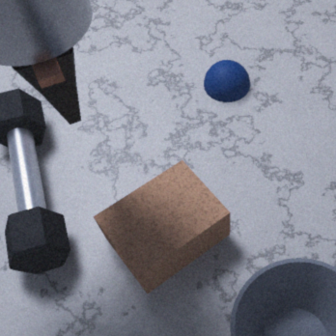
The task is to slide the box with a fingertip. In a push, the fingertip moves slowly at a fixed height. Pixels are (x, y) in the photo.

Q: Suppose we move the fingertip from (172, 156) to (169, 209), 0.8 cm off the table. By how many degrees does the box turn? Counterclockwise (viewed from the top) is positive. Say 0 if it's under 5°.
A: -14
